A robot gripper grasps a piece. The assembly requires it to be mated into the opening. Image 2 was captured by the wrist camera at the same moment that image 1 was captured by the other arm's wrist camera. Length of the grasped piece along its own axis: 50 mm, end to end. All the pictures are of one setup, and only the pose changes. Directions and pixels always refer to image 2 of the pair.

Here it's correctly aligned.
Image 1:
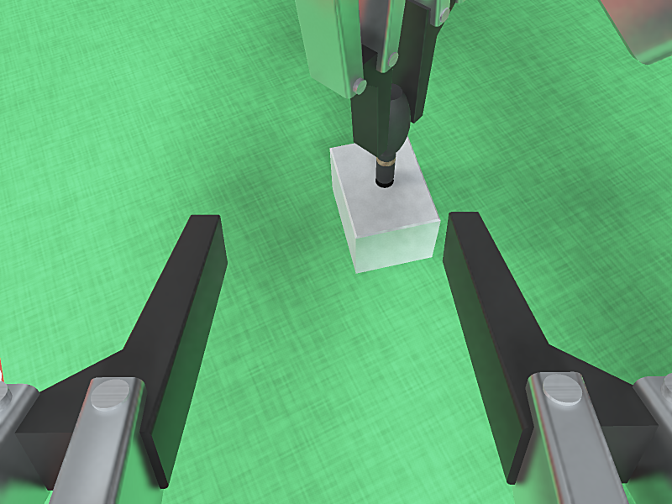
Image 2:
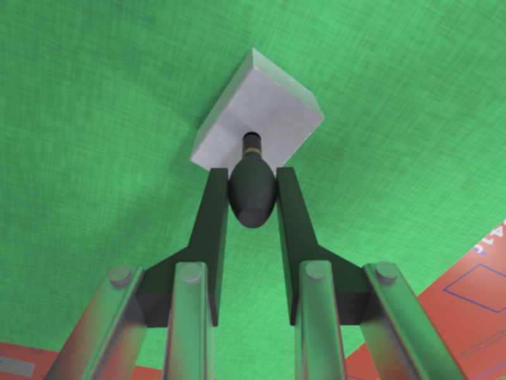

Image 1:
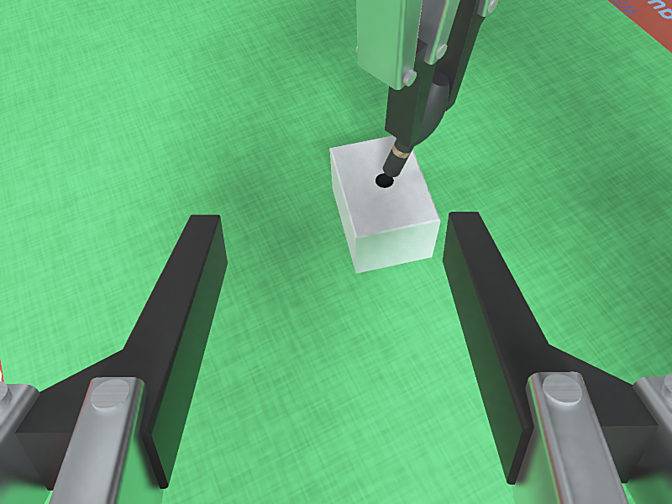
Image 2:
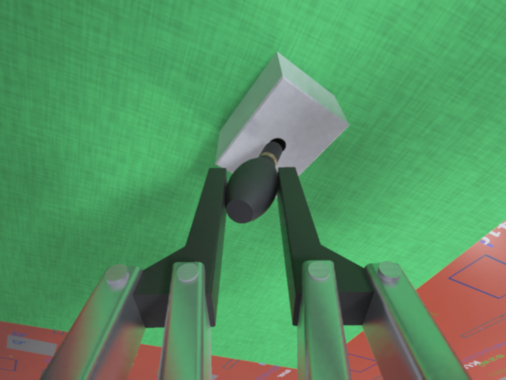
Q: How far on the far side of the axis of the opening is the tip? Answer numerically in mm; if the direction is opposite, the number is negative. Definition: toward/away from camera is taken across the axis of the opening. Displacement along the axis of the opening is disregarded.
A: -1.9
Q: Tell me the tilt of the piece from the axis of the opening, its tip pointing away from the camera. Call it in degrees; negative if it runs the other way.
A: 12
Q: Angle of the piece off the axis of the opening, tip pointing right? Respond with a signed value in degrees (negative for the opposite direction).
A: 14
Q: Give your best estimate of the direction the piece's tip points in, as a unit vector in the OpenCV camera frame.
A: [0.26, -0.48, 0.84]

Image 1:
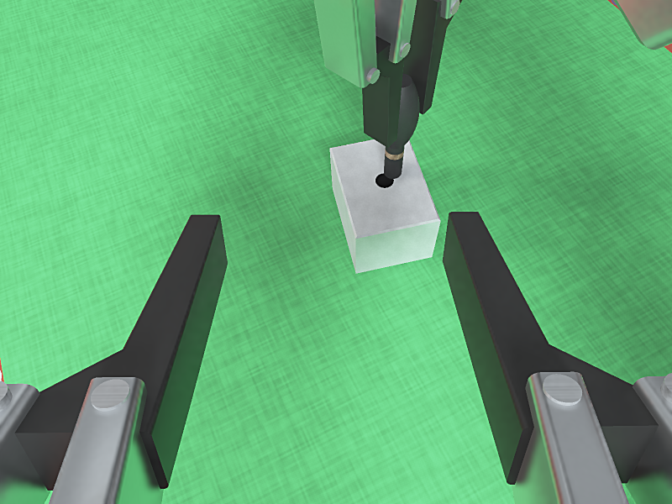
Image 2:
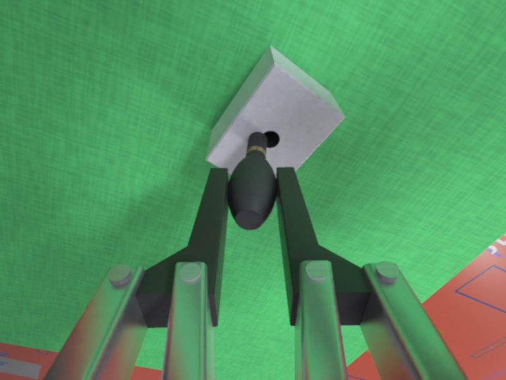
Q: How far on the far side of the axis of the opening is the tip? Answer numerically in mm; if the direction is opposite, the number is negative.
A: -0.7
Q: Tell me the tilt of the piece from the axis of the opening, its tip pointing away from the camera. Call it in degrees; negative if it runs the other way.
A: -2
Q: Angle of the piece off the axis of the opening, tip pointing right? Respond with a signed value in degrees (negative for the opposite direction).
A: 4
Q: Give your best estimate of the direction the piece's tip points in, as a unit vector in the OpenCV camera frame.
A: [0.06, -0.62, 0.78]
